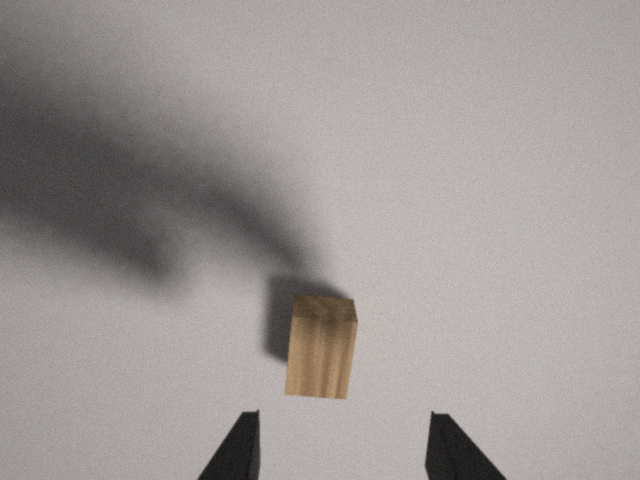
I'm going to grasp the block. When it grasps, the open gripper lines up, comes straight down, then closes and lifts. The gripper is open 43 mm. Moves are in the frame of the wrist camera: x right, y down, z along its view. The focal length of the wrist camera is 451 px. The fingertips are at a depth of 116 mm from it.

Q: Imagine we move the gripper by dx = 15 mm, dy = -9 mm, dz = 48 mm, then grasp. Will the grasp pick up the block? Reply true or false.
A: false
